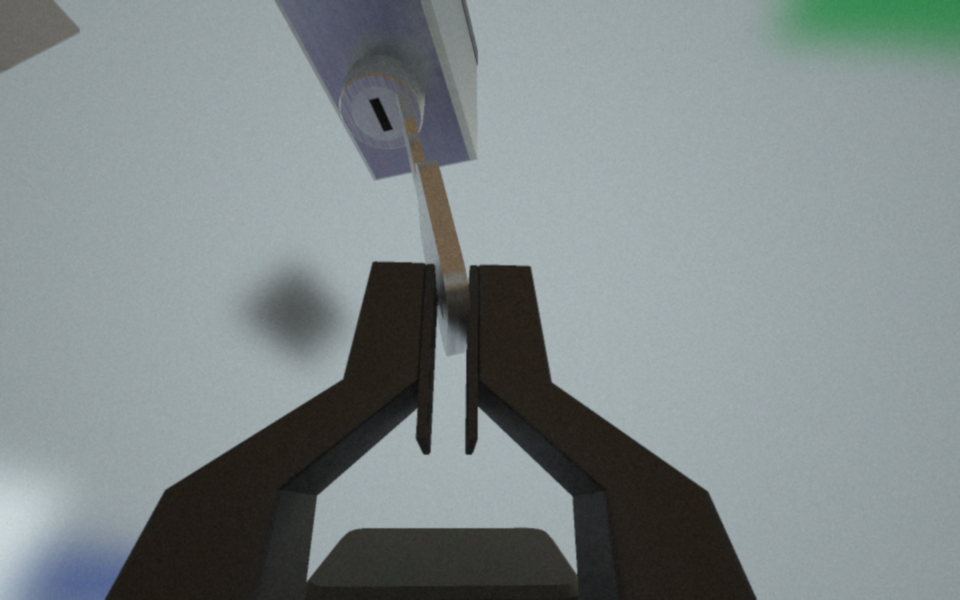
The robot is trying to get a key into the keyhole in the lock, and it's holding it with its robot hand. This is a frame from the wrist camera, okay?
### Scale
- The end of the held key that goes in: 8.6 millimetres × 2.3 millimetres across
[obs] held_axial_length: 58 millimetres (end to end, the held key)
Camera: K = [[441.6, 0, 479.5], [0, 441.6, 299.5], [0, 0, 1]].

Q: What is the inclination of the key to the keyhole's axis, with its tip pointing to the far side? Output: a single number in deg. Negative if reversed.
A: -4
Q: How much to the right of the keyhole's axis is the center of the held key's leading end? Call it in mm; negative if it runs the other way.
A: +3.8
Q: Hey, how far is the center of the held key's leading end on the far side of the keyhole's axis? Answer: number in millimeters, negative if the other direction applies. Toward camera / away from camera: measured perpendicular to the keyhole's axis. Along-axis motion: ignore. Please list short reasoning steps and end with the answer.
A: Tip at (402,96), keyhole at (381,115)
Gap along the axis ≈ 8.4 mm
Pushed straight in, it lands at (405,76)
Its miss has a component of 44.2 px to the near side
Scale that way ≈ 3.84 px/mm
Offset = 44.2 / 3.84 = 11.5 mm
=> -11.5
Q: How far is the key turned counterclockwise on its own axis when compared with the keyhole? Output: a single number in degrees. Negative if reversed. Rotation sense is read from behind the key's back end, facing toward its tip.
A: -17
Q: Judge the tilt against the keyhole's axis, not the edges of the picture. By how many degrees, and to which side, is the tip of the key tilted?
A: 15° to the left
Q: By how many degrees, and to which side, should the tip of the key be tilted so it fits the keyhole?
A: 15° to the right
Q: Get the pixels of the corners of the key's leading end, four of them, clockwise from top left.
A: (396,92), (407,91), (407,101), (397,102)
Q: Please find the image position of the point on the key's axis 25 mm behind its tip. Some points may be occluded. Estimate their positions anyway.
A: (422,183)
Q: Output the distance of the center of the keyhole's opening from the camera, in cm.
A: 12.1 cm
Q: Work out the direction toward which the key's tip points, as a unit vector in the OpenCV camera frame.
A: [-0.23, -0.87, 0.43]
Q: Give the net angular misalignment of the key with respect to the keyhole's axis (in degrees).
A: 16°
